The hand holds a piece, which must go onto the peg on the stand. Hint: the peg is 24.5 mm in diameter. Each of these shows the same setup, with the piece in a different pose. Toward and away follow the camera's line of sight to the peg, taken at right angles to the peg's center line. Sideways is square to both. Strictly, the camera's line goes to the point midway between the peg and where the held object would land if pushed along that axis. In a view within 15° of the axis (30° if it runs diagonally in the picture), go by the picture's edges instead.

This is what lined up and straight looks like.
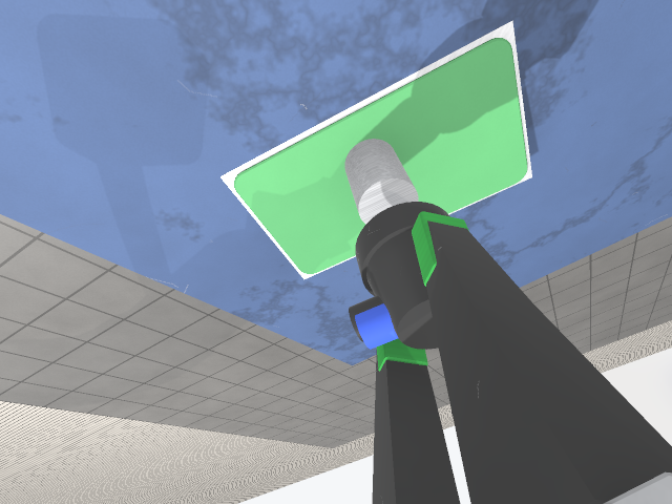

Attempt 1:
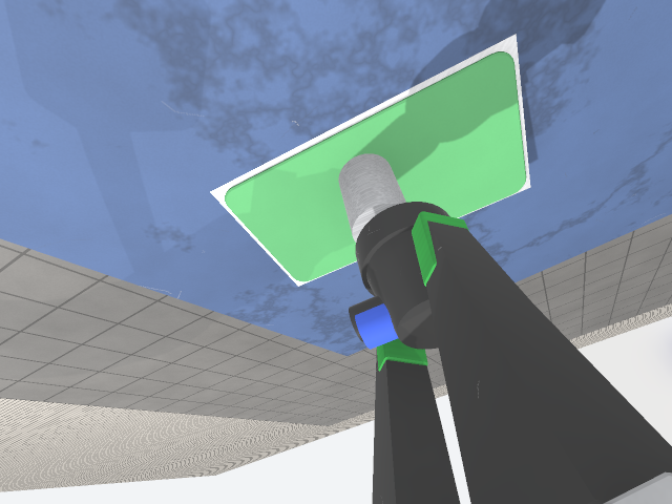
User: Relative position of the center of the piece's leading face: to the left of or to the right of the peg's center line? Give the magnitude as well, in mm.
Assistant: right, 5.6 mm
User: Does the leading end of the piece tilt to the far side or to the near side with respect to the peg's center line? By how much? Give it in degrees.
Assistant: far side, 4 degrees
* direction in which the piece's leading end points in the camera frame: [-0.14, -0.65, 0.74]
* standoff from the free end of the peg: 15.2 mm

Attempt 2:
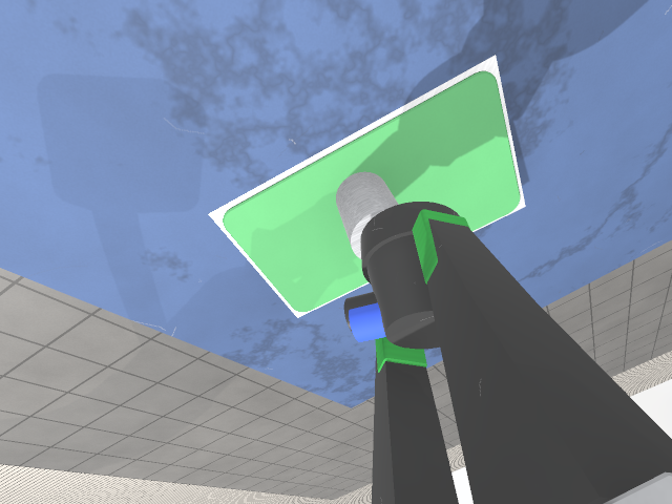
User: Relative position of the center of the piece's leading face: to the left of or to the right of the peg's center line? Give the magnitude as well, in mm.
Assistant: right, 9.5 mm
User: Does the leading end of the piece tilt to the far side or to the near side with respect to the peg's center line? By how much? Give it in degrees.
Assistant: near side, 10 degrees
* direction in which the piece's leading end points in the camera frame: [-0.01, -0.78, 0.62]
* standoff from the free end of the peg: 13.8 mm
